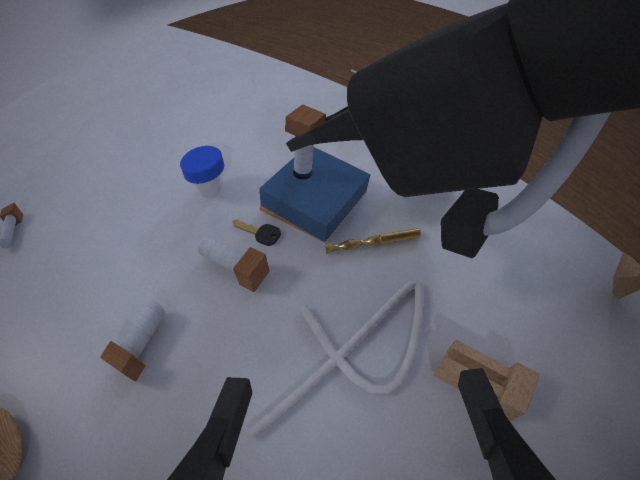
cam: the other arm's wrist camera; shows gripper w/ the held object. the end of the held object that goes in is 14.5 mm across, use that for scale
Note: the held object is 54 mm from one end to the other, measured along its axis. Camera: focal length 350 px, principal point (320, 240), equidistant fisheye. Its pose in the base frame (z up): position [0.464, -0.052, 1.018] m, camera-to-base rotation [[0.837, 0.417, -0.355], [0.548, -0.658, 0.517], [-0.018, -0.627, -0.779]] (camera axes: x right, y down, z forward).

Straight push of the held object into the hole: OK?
Yes. It's lined up and straight, so slide it straight in.
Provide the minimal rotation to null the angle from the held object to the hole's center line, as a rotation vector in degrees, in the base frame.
[0, 0, 0]
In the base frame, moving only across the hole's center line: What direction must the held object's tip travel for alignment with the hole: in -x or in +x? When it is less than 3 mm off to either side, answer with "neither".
neither
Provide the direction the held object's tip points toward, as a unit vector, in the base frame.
[-0.11, 0.00, -0.99]
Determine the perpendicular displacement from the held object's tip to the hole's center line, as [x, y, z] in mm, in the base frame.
[0.1, -0.2, 0.0]
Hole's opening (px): (302, 172)
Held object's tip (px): (302, 169)
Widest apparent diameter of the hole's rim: 20 px
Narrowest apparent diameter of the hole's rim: 13 px
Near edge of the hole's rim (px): (302, 179)
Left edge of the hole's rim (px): (292, 172)
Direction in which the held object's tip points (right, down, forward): [-0.08, 0.58, 0.81]
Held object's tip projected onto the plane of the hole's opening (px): (302, 172)
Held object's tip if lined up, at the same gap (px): (302, 169)
